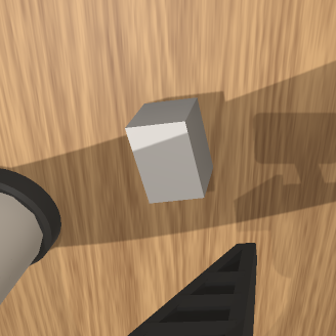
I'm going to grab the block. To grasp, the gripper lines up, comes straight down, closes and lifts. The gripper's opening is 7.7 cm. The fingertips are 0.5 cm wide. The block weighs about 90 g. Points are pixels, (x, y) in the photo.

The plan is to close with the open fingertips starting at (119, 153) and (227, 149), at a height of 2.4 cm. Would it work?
Yes.
